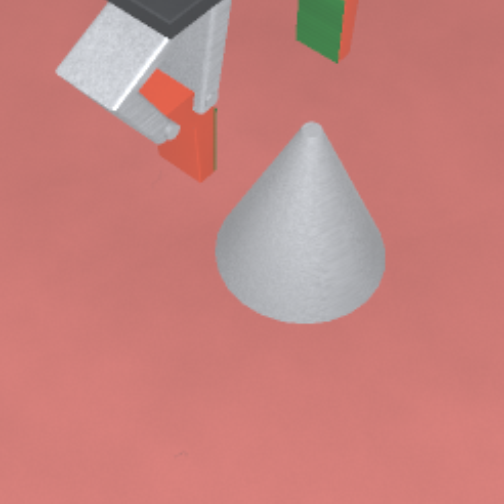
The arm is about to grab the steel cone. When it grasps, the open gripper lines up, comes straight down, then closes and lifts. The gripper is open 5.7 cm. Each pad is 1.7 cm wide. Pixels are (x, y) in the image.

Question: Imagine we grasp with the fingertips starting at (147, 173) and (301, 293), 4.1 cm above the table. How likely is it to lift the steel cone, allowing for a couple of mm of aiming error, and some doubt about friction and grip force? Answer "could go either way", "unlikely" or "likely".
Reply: unlikely
